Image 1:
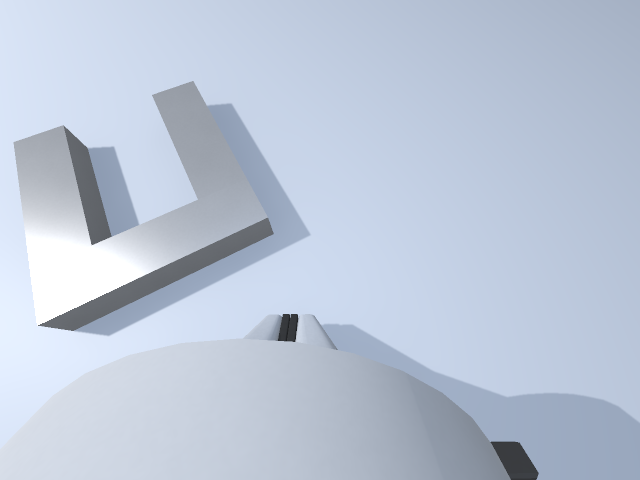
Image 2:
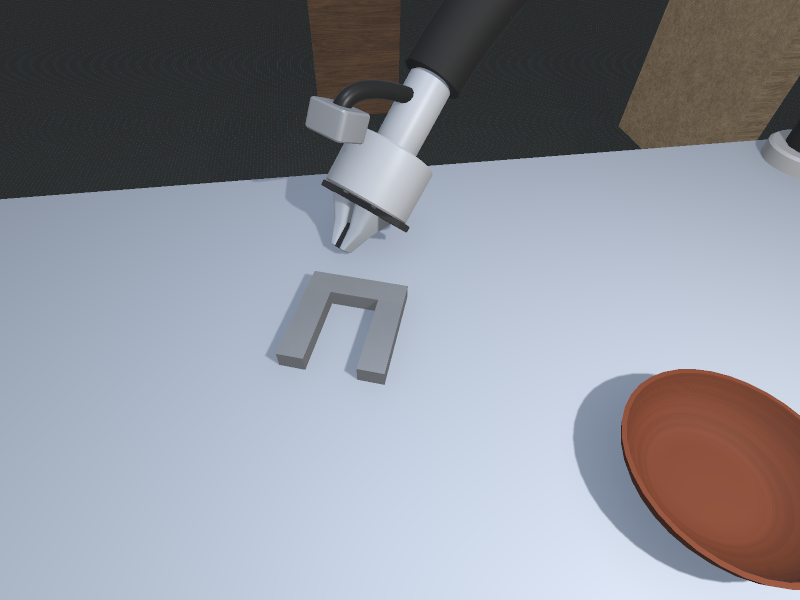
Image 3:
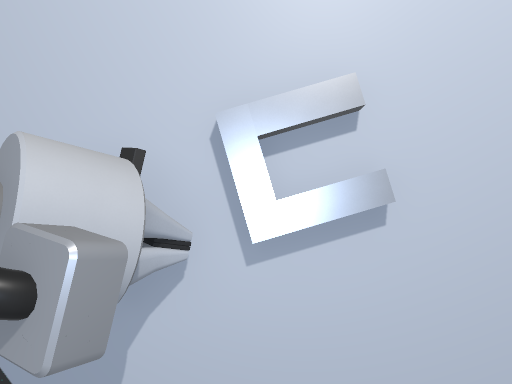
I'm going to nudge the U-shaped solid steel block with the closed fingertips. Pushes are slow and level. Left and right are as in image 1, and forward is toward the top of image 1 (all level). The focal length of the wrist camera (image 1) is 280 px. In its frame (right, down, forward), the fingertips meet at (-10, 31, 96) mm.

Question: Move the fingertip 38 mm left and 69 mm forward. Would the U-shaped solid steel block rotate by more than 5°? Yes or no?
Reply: Yes
